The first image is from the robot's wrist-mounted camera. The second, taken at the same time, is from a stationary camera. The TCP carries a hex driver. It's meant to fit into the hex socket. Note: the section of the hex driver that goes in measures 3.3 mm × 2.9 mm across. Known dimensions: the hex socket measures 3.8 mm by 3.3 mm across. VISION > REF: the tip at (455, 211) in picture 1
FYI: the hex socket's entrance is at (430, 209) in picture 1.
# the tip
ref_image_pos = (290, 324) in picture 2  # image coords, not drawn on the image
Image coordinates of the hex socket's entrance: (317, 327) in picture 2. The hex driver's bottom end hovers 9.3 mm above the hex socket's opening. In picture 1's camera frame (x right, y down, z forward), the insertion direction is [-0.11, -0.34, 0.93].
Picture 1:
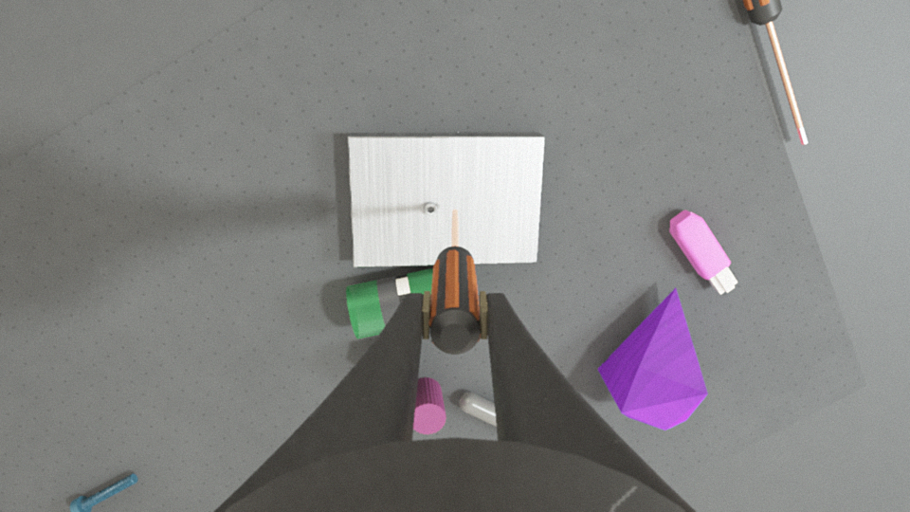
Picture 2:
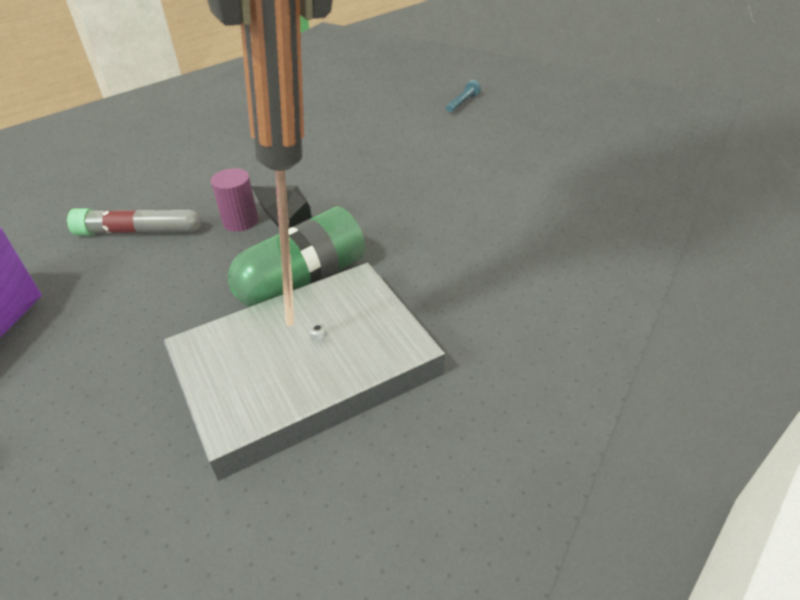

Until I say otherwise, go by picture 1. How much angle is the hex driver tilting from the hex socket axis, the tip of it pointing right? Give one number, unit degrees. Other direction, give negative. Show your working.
Tip at (455, 211)
50 mm back along its center line: (455, 244)
If it were straight, that would be at (468, 244)
The difference has a component of 12.8 px left
At about 2.38 px/mm, that's 12.8 / 2.38 = 5.4 mm
Its back end leans asin(5.4 / 50) = 6° that way, so its tip points right
Final answer: 6

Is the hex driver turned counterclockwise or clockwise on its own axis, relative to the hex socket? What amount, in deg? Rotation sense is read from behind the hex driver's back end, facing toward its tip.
Unclear from this view: probably between 19° clockwise and 17° counterclockwise. I'd look again from closer, or from another side.

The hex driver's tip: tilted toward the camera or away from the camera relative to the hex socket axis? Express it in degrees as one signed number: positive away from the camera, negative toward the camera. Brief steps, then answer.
If it were straight, the hex driver would be seen about 17° from end-on
It's seen about 16° from end-on
Its back end leans 17 - 16 = 1° toward the camera, so its tip points away from the camera
Final answer: 1

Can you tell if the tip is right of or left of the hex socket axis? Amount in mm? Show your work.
Tip at (455, 211), hex socket at (430, 209)
Gap along the axis ≈ 9.3 mm
Pushed straight in, it lands at (452, 206)
Its miss has a component of 21.9 px right
Scale that way ≈ 1.97 px/mm
Offset = 21.9 / 1.97 = 11.1 mm
Final answer: right, 11.1 mm
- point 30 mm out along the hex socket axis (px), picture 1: (435, 227)
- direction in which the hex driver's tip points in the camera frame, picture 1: [0.00, -0.34, 0.94]
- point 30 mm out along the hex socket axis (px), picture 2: (307, 273)
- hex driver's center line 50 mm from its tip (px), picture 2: (283, 217)
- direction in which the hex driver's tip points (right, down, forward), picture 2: [-0.07, 0.77, 0.64]
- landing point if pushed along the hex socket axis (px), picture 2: (293, 340)

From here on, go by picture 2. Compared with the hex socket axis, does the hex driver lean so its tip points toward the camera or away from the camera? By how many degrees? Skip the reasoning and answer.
toward, 2°

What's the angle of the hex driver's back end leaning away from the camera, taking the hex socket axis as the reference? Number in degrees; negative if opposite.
2
